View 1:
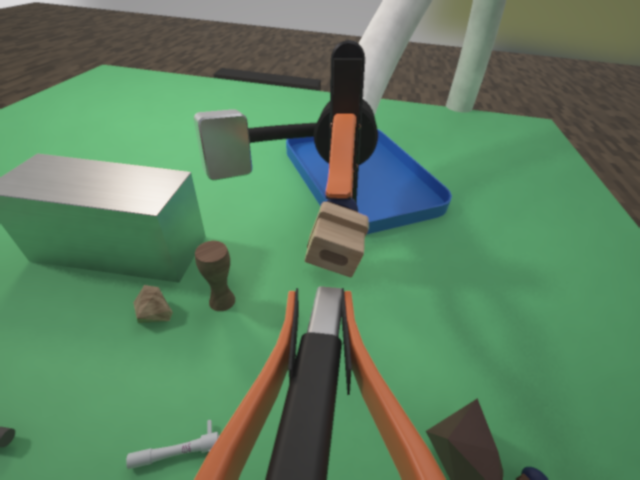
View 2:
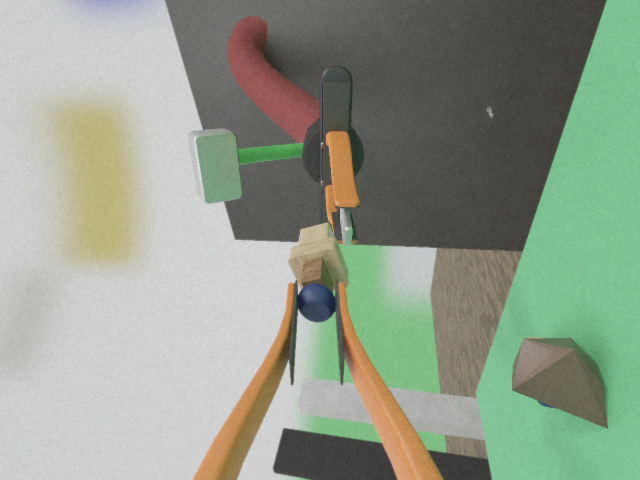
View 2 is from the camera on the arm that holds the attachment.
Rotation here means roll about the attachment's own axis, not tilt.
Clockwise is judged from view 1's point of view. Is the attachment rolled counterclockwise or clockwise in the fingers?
clockwise
